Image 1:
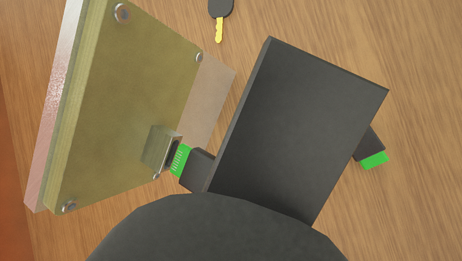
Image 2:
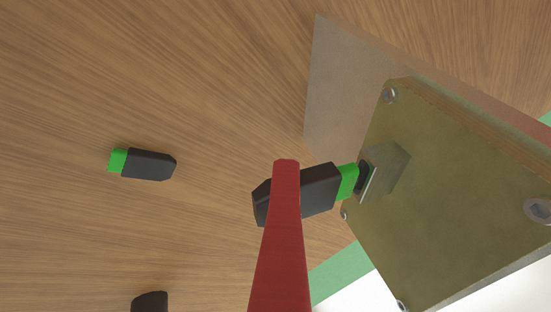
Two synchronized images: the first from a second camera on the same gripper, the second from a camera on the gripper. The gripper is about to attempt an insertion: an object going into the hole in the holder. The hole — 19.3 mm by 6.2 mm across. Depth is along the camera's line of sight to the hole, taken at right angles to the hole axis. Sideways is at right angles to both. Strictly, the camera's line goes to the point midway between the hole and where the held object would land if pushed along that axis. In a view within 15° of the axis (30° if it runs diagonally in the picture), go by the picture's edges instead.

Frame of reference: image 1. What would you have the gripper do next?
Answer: It's lined up and straight, so push it straight in.
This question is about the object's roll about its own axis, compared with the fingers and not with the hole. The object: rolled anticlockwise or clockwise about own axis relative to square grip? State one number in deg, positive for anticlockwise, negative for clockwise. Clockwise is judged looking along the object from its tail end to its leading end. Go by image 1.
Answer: 0.0
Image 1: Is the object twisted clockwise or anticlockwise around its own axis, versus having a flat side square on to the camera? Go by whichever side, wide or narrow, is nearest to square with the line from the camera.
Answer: Anticlockwise
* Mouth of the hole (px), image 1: [171, 154]
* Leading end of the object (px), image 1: [176, 157]
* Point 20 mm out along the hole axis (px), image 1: [198, 171]
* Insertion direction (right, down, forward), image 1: [-0.85, -0.43, 0.32]
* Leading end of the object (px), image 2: [351, 180]
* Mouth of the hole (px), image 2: [359, 178]
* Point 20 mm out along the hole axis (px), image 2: [315, 192]
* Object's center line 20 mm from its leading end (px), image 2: [305, 194]
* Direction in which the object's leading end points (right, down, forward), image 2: [0.94, -0.24, 0.24]
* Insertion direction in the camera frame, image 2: [0.94, -0.24, 0.24]
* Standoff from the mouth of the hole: 3.9 mm
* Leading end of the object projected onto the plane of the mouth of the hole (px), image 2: [359, 177]
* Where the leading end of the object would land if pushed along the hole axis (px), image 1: [171, 154]
